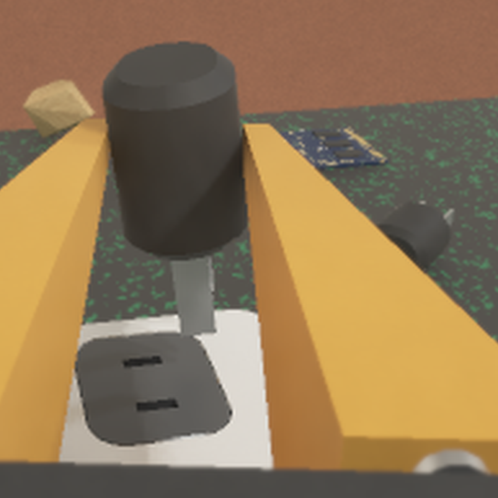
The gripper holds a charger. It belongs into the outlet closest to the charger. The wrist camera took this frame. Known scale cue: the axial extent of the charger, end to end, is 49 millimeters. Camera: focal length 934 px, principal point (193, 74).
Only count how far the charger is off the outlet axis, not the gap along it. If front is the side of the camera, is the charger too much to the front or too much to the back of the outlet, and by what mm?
Too much to the back, 8 mm.

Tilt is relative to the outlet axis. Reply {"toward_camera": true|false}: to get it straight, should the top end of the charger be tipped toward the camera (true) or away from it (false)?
{"toward_camera": false}

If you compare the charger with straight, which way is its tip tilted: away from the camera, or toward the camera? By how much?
Away from the camera, 3 degrees

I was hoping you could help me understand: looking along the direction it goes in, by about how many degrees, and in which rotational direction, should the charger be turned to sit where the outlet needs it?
14° counterclockwise

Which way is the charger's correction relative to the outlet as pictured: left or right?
Left

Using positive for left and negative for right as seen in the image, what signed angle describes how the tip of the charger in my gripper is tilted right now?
-9°

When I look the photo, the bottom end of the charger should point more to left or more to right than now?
left

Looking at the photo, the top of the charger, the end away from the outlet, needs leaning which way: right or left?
right
